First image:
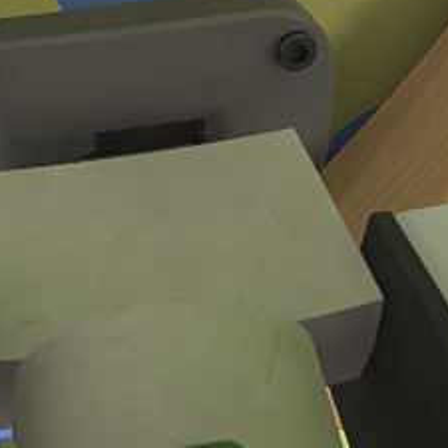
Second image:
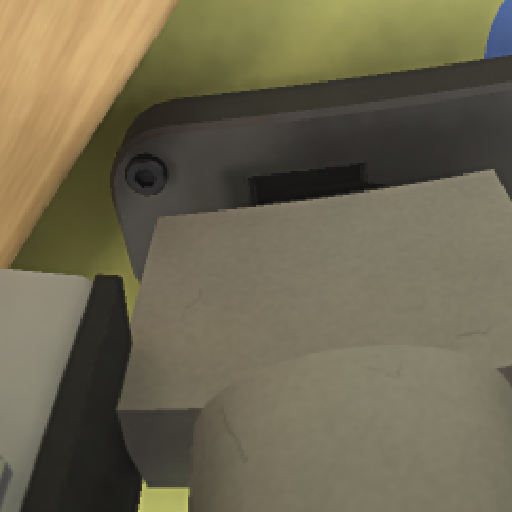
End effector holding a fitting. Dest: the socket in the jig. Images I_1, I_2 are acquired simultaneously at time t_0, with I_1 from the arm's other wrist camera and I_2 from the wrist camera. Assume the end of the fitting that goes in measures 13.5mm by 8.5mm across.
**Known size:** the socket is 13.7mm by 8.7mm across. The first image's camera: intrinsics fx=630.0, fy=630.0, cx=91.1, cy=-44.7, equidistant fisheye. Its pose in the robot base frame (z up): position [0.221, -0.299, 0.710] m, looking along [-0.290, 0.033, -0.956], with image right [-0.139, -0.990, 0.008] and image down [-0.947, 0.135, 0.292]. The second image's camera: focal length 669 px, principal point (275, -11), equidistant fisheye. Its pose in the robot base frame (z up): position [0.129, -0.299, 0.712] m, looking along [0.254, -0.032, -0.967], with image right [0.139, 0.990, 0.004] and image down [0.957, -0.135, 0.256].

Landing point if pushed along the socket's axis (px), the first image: (136, 157)
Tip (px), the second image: (327, 203)
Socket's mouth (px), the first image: (153, 156)
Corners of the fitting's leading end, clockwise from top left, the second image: (292, 190), (357, 181), (361, 214), (297, 223)
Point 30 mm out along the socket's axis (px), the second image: (326, 393)
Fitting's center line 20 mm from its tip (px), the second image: (341, 316)

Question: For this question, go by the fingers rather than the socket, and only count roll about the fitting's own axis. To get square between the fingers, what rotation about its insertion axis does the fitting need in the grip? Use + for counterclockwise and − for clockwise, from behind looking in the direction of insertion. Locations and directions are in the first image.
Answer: -9°
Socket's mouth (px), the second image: (309, 203)
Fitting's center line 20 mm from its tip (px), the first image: (151, 267)
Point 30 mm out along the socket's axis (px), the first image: (183, 340)
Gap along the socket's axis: 0.2 mm
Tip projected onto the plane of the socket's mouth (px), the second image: (327, 202)
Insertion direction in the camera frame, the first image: [-0.01, -0.29, 0.96]
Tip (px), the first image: (136, 158)

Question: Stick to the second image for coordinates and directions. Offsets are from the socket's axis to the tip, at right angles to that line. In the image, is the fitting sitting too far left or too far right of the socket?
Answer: Right

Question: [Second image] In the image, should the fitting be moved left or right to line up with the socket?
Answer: Left
